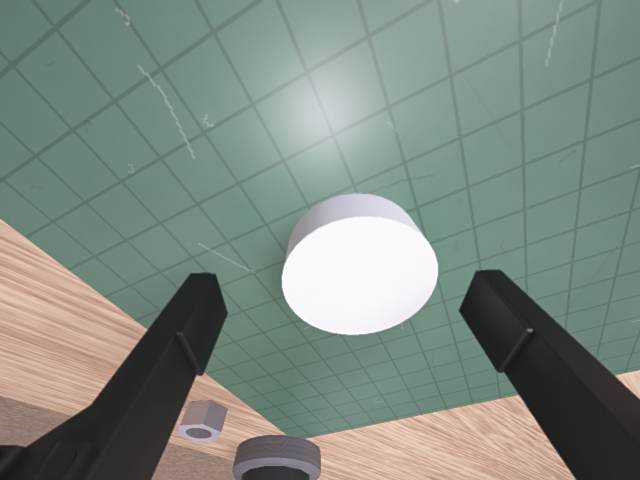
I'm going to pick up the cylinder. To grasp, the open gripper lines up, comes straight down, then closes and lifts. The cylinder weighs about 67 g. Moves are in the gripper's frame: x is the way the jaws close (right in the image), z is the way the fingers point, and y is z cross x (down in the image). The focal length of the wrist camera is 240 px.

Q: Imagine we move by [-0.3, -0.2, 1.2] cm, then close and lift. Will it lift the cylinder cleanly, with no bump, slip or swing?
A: Yes.

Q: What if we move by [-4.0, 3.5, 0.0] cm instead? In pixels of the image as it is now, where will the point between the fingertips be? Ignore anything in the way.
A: [261, 344]

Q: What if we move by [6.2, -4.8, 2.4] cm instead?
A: [498, 160]

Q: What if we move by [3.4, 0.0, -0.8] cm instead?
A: [432, 306]

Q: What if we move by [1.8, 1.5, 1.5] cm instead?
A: [376, 291]
